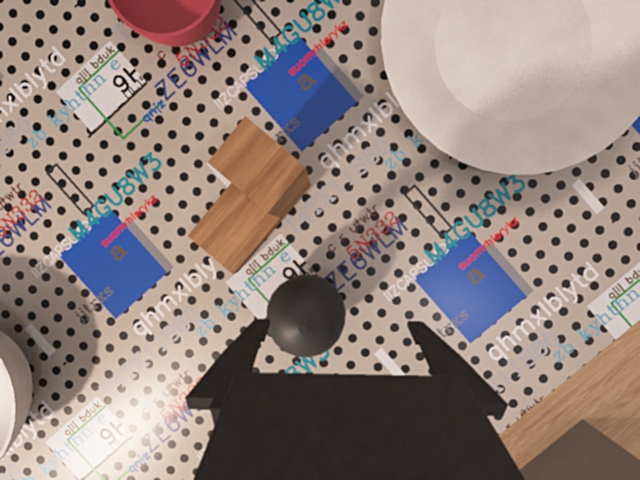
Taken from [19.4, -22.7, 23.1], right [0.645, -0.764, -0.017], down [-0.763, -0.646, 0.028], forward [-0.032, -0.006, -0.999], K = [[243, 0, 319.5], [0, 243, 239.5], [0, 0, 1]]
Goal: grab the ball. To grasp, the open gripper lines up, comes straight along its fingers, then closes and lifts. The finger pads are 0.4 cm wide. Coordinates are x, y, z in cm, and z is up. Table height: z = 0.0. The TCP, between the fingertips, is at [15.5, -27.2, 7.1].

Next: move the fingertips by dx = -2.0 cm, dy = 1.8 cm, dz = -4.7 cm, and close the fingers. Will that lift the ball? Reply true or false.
true
